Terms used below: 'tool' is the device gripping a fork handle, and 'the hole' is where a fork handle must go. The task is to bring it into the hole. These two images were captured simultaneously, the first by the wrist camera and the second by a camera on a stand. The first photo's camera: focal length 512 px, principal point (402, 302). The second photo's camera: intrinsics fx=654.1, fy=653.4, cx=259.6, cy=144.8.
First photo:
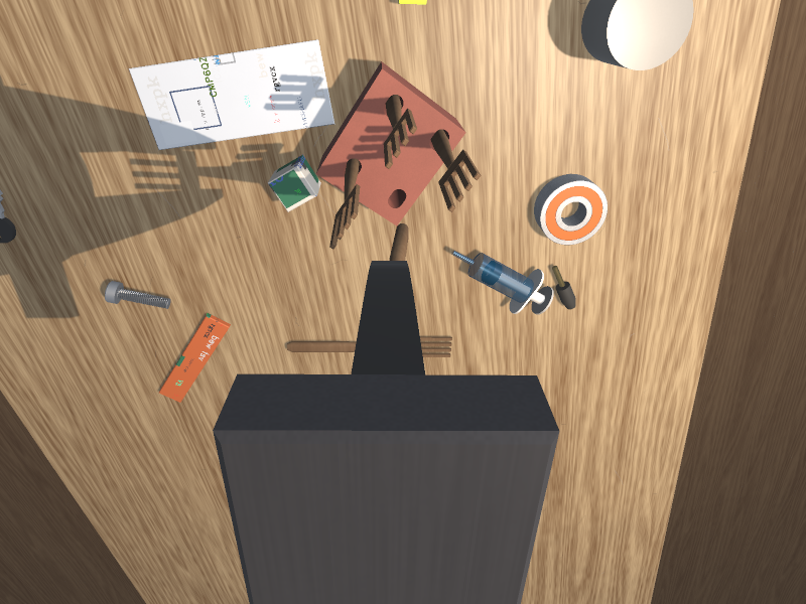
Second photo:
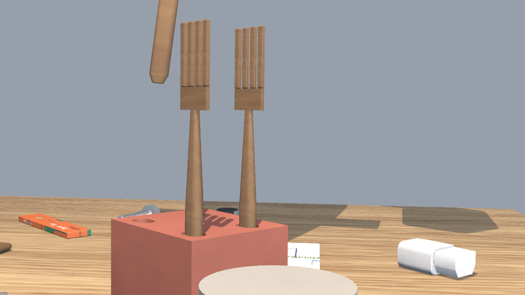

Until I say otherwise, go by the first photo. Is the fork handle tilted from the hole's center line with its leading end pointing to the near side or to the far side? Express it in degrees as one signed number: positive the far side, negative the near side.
6
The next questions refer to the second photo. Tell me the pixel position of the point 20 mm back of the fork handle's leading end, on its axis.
(163, 41)
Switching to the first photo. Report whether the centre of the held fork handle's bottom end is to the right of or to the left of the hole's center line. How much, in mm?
1.1 mm right
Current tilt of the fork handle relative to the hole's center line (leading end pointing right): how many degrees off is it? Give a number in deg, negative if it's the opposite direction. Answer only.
5
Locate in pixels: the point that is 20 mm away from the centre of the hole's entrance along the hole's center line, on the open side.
(398, 210)
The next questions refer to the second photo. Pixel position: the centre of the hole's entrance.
(143, 220)
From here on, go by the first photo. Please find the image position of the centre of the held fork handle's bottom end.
(402, 230)
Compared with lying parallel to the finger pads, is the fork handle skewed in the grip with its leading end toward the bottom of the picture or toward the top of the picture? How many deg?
4 degrees down
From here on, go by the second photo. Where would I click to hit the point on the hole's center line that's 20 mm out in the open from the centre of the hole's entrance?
(143, 179)
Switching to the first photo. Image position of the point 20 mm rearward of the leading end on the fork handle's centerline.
(400, 244)
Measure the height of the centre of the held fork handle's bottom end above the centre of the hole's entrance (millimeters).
66.3
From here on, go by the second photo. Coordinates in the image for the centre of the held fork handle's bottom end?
(157, 83)
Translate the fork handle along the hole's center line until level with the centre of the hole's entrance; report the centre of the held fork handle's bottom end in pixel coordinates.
(157, 221)
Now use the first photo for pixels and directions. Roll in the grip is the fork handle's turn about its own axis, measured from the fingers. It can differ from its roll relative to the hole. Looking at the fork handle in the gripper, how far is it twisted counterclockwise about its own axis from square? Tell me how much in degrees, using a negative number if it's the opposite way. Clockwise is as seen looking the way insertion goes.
2
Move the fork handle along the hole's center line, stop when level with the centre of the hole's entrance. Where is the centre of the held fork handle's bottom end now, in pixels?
(397, 186)
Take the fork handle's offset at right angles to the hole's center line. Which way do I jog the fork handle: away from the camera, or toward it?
away
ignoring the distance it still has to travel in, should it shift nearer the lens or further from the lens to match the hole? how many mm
further from the lens, 7.2 mm
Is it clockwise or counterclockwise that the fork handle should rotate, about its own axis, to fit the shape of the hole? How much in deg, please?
36 degrees clockwise
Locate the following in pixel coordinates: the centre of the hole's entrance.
(397, 198)
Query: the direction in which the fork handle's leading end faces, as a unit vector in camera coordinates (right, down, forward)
[0.05, -0.42, 0.91]
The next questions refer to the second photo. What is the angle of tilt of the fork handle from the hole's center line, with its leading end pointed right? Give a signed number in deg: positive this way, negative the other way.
-7
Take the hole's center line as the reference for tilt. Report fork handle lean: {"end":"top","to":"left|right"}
{"end":"top","to":"right"}
